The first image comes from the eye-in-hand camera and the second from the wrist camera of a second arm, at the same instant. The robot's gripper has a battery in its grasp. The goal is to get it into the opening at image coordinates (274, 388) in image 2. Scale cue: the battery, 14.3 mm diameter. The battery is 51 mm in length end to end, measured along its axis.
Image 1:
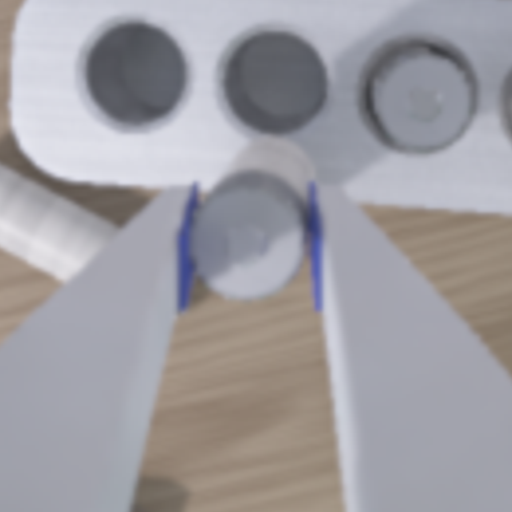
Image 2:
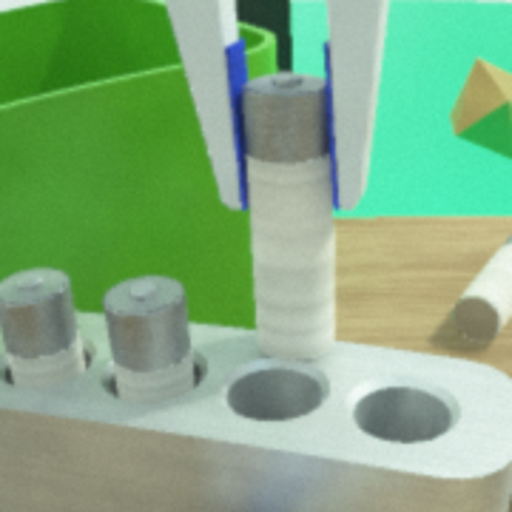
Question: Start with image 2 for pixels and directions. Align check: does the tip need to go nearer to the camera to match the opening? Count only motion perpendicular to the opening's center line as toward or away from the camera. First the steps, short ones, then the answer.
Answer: Tip at [296, 342], opening at [274, 388]
Gap along the axis ≈ 0.1 mm
Pushed straight in, it lands at [296, 342]
Its miss has a component of 44.5 px further from the camera
Scale that way ≈ 2.97 px/mm
Offset = 44.5 / 2.97 = 15.0 mm
=> Yes
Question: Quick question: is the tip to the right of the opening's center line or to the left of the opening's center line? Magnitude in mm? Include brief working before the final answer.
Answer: Tip at [296, 342], opening at [274, 388]
Gap along the axis ≈ 0.1 mm
Pushed straight in, it lands at [296, 342]
Its miss has a component of 23.6 px to the right
Scale that way ≈ 5.53 px/mm
Offset = 23.6 / 5.53 = 4.3 mm
=> 4.3 mm right
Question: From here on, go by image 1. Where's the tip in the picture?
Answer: [271, 180]
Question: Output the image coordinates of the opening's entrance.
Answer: [275, 83]
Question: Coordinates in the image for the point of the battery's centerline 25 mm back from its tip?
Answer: [260, 207]
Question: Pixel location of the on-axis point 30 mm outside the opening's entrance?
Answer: [261, 98]
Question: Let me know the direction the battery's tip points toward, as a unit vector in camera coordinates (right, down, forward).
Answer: [0.06, -0.16, 0.98]
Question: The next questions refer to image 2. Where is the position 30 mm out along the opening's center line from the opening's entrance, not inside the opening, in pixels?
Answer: [266, 231]
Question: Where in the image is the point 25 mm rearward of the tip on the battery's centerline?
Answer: [292, 220]
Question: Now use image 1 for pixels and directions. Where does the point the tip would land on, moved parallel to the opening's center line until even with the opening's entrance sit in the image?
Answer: [271, 180]
